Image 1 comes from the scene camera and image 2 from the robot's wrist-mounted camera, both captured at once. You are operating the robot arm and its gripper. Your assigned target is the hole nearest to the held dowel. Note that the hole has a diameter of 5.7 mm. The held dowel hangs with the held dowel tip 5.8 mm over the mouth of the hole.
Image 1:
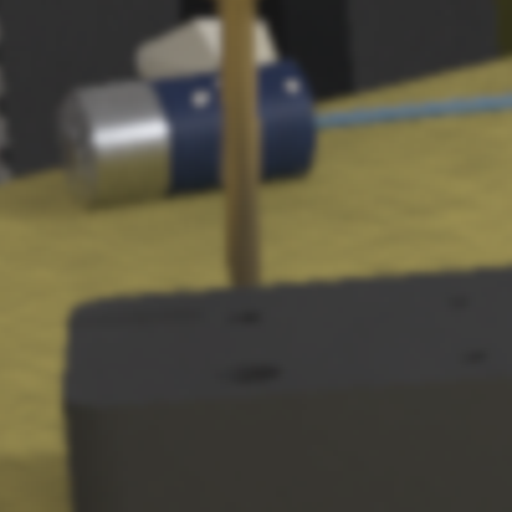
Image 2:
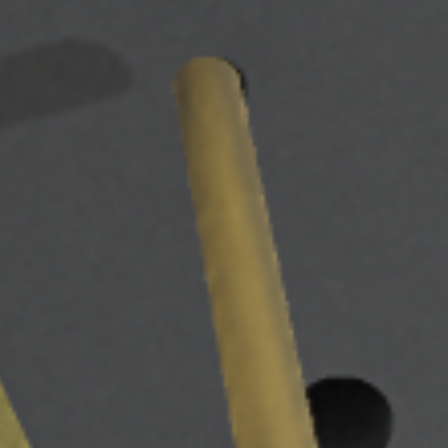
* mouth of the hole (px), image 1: (243, 318)
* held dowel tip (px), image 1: (244, 278)
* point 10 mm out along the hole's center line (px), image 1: (239, 256)
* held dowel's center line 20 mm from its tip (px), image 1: (241, 172)
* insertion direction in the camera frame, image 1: [0.09, 0.97, 0.23]
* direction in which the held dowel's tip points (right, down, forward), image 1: [0.05, 0.82, 0.57]
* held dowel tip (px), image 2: (205, 82)
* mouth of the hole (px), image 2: (213, 89)
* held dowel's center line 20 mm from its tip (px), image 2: (236, 243)
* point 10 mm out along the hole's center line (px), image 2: (207, 127)
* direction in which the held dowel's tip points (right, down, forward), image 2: [-0.16, -0.72, 0.67]
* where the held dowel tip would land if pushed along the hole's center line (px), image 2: (209, 61)
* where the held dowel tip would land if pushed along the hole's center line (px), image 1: (246, 314)
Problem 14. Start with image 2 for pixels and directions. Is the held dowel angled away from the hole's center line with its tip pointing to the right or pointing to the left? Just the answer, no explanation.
left
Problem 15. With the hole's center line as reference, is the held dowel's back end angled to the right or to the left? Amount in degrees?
12 degrees right
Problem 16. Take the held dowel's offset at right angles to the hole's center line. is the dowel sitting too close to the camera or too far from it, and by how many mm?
too close to the camera, 2 mm
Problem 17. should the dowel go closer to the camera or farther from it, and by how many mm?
farther from the camera, 2 mm
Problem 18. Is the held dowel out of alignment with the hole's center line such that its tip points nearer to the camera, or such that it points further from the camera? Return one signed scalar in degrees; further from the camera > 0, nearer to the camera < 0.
-18
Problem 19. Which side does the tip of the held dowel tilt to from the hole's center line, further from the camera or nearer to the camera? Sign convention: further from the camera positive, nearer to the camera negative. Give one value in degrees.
-18
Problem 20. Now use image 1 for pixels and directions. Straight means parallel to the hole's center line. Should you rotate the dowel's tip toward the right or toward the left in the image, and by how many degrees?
Toward the right, 2°
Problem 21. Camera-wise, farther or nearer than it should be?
Farther
